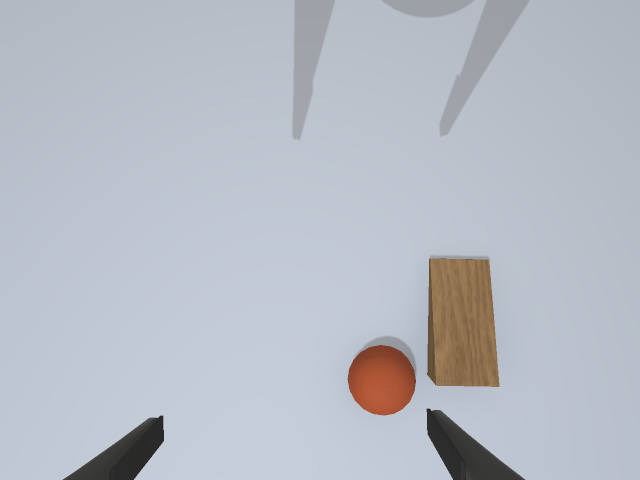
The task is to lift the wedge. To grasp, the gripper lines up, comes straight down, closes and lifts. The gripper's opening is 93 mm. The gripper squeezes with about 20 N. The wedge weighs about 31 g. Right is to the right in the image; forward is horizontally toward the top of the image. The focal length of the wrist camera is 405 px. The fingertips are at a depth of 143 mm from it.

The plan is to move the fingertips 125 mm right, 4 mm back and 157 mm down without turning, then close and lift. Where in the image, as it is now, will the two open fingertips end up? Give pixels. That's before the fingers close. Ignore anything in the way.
(413, 335) and (538, 332)

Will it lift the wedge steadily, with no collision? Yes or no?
Yes

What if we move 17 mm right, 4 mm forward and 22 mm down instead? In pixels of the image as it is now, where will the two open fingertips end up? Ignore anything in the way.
(226, 393) and (454, 387)

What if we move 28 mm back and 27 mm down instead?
(188, 464) and (409, 459)

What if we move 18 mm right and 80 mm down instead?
(251, 361) and (420, 356)
